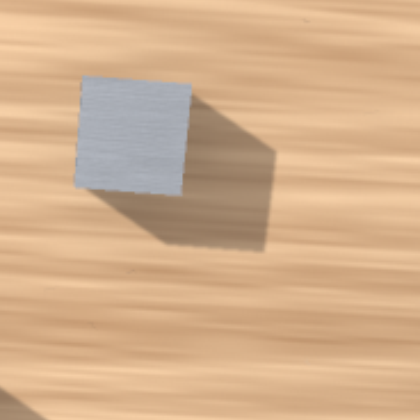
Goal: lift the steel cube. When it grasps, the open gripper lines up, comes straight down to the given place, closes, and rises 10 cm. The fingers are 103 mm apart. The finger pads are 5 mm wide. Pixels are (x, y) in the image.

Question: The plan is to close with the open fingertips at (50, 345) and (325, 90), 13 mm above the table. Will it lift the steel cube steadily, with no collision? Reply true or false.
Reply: false
